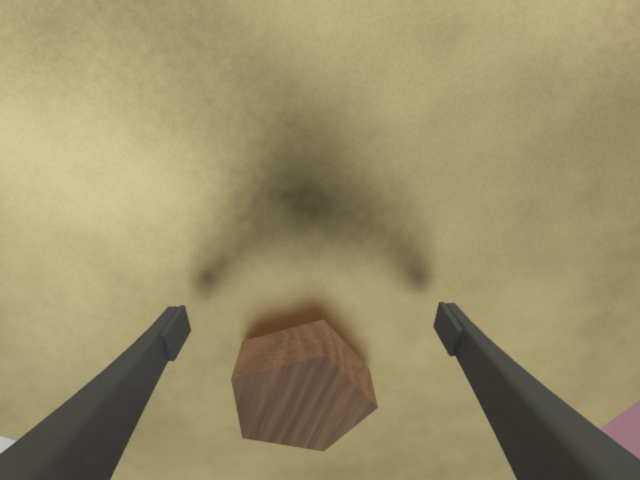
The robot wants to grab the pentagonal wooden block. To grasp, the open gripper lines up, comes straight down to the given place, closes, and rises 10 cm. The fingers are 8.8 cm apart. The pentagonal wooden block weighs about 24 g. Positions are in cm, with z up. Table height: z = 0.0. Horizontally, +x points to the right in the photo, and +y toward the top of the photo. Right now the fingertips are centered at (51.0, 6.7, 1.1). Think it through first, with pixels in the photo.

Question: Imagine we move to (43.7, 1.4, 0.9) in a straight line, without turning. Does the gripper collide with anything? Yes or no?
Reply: Path of the gripper's tip: (313, 315) to (146, 411)
Height above the table: 1.1 cm to 0.9 cm
After 3.6 cm, a finger hits the pentagonal wooden block at (354, 384).
Answer: Yes
